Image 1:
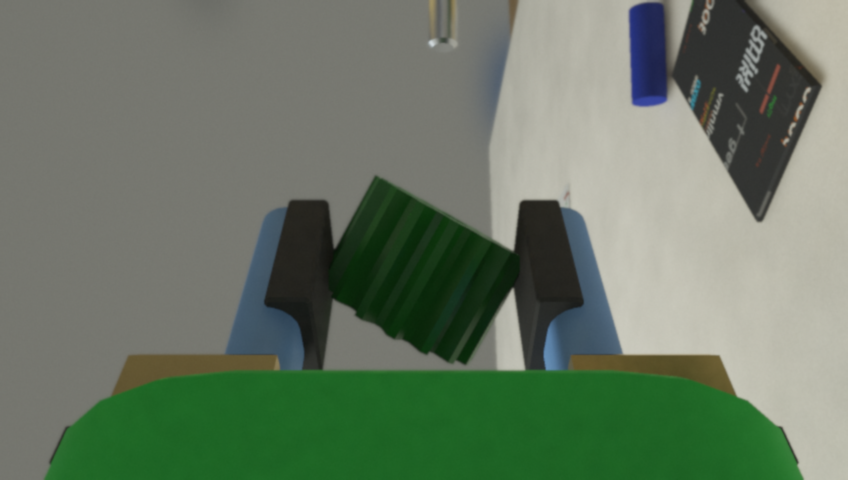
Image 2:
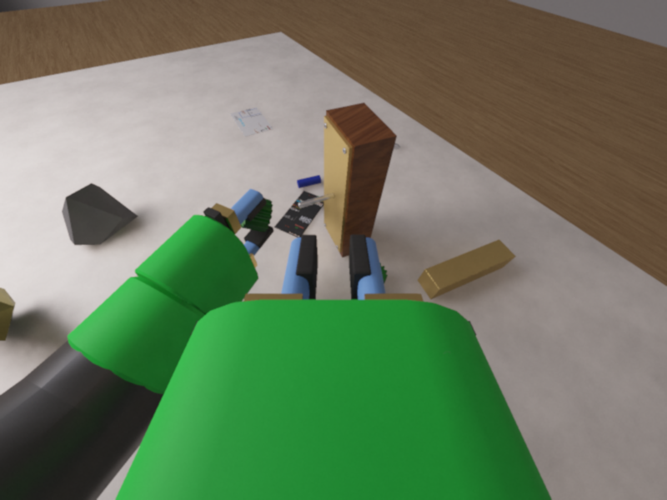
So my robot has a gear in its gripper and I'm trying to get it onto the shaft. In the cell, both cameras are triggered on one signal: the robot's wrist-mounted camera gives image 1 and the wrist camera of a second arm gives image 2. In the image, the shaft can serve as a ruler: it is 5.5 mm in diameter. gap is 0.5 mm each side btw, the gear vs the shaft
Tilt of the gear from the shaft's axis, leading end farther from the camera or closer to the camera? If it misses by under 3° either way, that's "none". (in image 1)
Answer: Closer
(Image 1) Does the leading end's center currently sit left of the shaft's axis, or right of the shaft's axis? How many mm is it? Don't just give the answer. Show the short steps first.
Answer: Leading end at [452, 217], shaft at [442, 48]
Gap along the axis ≈ 32.2 mm
Pushed straight on, it lands at [451, 47]
Its miss has a component of 8.2 px right
Scale that way ≈ 5.38 px/mm
Offset = 8.2 / 5.38 = 1.5 mm
=> 1.5 mm right
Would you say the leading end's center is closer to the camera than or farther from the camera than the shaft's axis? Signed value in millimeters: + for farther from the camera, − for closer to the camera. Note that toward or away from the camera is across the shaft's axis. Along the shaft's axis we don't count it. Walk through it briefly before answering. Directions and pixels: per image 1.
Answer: Image 1: leading end at [452, 217], shaft at [442, 48]
Image 2: leading end at [267, 216], shaft at [298, 205]
Let g be the gap along the axis, d the offset away from image 1's camera, and s the offset to the right in image 1
s ≈ 1.5 mm
In image 1 it looks 29.1 mm out along the axis: 0.91 g + 0.42 d = 29.1
In image 2 it looks 1.1 mm across the axis (down is positive): -0.71 d + 0.71 s = 1.1
Solving: g = 32.0 mm, d = 0.0 mm
=> 0.0
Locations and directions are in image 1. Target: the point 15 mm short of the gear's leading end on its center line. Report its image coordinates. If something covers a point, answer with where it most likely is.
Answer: [411, 290]
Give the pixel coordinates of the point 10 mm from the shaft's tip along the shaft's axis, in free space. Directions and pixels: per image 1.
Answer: [443, 99]
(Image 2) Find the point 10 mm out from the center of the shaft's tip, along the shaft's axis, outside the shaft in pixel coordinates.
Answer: [289, 208]
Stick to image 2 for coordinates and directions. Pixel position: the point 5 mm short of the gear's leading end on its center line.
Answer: [262, 214]
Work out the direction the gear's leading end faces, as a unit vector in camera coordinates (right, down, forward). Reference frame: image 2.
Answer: [0.84, 0.15, 0.51]
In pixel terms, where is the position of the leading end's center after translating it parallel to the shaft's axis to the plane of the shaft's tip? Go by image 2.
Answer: [299, 206]
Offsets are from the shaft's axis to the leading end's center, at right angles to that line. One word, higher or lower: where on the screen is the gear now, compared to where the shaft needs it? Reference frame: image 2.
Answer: lower
